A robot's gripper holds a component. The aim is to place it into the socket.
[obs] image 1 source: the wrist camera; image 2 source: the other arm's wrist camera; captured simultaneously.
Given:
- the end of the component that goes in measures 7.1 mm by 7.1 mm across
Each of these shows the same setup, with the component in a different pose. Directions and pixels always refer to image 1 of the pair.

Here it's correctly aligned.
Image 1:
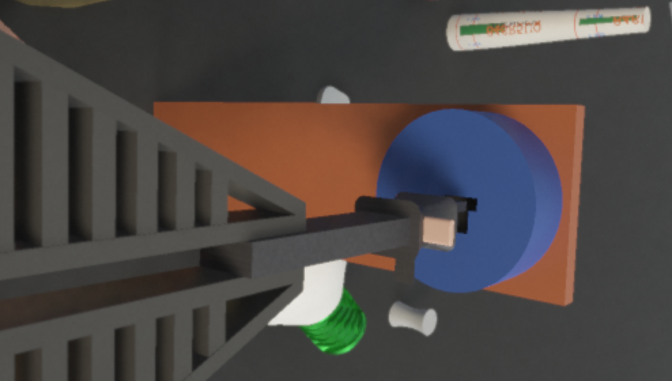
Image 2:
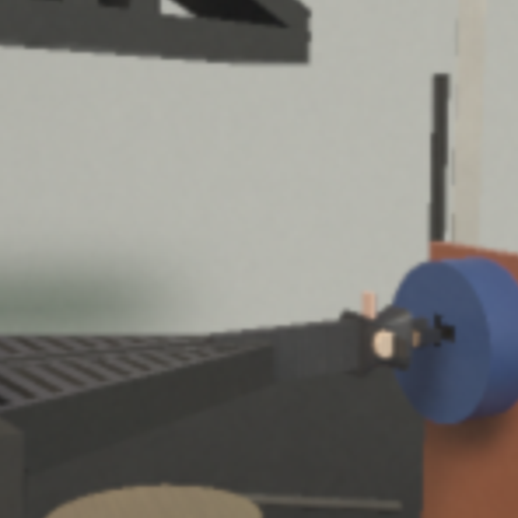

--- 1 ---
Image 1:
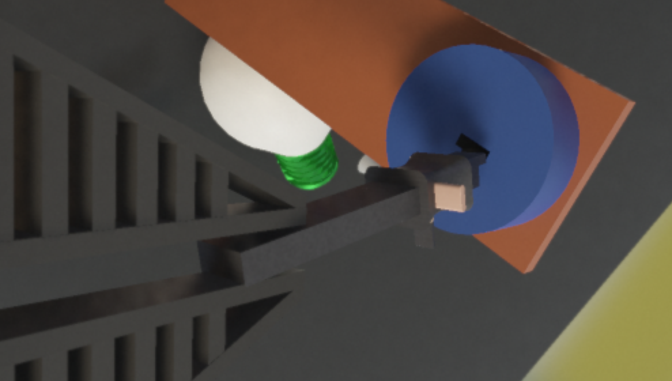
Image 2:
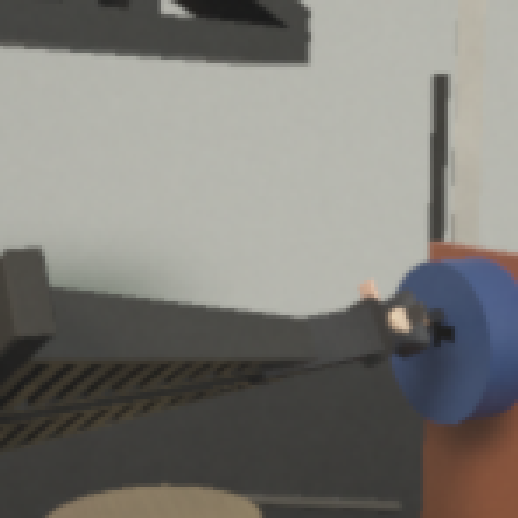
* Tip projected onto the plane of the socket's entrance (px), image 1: (480, 168)
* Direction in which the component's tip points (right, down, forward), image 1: [0.69, -0.22, 0.69]
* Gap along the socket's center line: 3.3 mm

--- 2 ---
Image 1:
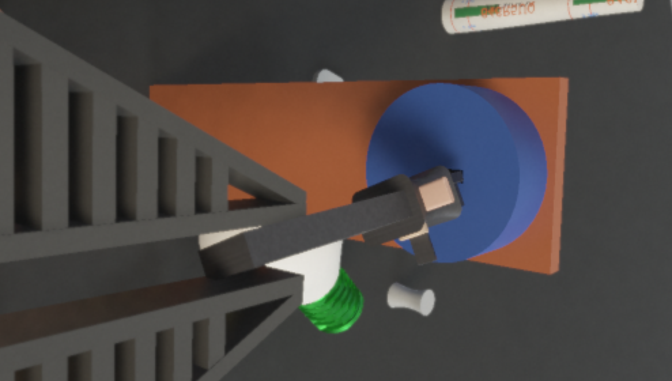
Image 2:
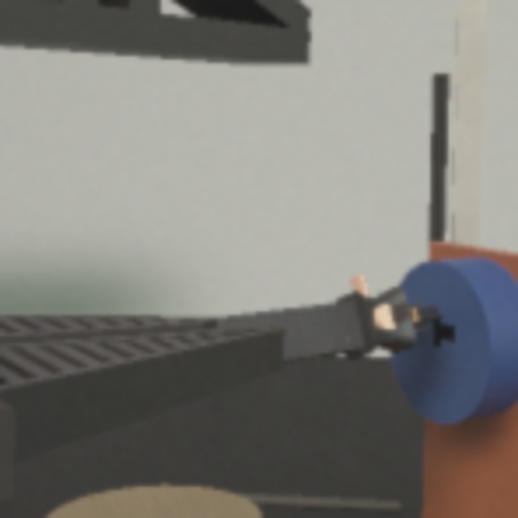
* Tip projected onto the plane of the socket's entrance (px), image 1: (465, 189)
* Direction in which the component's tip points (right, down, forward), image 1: [0.61, -0.13, 0.78]
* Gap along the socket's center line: 4.9 mm

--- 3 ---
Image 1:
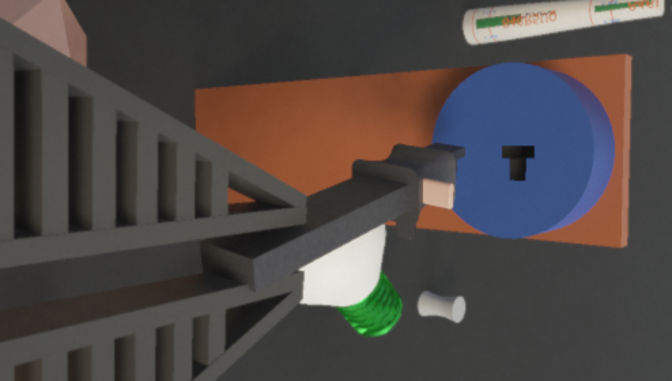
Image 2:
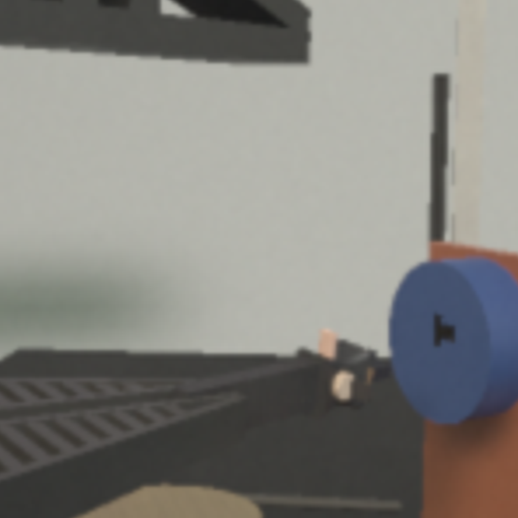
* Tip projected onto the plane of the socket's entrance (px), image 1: (491, 159)
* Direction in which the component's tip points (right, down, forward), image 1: [0.60, -0.26, 0.76]
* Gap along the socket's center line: 18.7 mm
